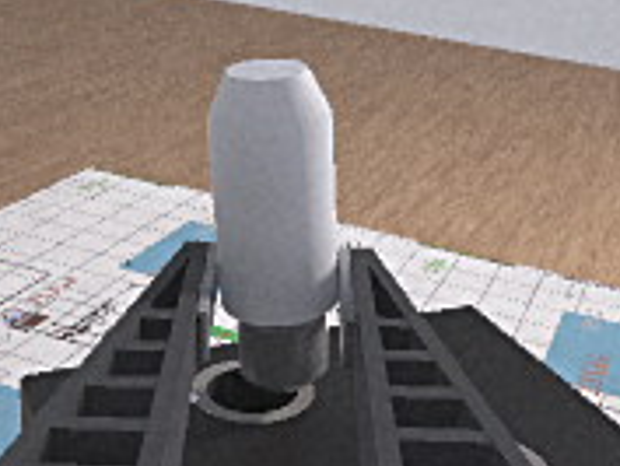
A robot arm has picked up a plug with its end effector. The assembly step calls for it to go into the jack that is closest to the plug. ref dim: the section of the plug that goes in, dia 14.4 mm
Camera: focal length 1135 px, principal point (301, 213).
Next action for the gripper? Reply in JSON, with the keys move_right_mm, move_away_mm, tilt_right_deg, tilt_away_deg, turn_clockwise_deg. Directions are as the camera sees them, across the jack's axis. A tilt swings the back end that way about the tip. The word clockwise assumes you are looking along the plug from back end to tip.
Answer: {"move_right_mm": -5.2, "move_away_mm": 0.2, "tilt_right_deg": 5, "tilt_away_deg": 0, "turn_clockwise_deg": 0}
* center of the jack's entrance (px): (252, 389)
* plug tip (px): (284, 376)
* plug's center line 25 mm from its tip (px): (276, 235)
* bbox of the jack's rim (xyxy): [206, 367, 297, 413]
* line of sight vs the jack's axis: 60°
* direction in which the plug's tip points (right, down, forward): [0.05, 0.93, 0.37]
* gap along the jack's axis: 2.8 mm
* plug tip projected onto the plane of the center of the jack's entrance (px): (283, 391)
